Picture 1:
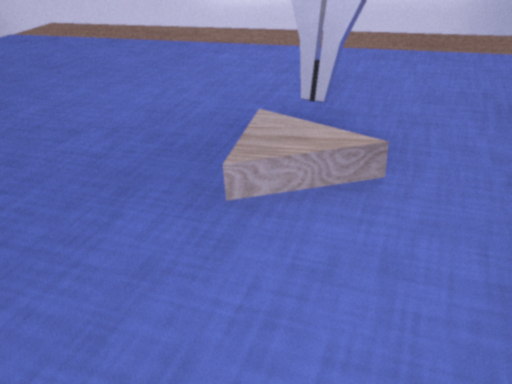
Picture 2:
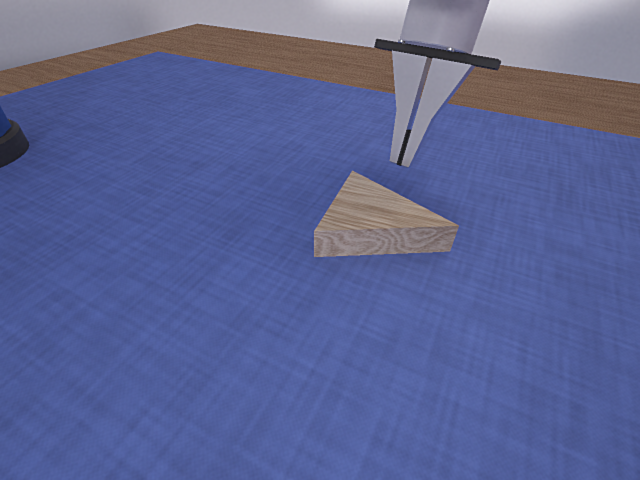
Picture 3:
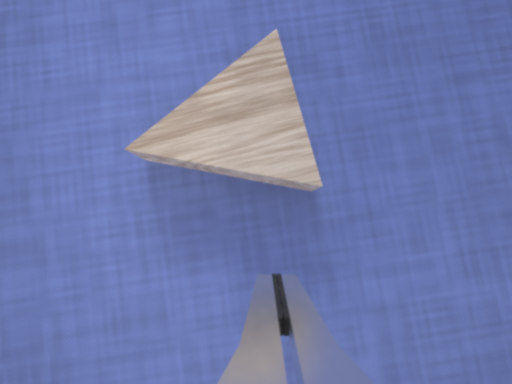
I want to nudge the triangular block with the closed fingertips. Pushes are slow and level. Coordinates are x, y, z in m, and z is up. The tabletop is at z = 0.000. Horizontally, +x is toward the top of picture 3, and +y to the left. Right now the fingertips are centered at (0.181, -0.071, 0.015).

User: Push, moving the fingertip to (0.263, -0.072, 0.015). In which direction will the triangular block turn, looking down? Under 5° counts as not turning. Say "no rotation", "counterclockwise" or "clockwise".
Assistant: counterclockwise

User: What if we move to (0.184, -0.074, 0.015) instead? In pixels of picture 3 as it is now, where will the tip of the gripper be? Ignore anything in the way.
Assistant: (283, 273)
